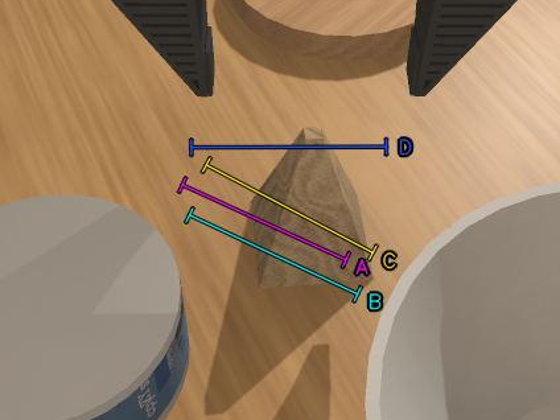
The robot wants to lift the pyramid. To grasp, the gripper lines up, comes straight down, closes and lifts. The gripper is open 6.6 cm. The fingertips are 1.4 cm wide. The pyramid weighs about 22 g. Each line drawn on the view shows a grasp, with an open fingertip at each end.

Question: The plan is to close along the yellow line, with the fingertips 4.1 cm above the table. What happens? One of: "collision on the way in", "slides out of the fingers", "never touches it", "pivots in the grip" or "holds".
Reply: never touches it
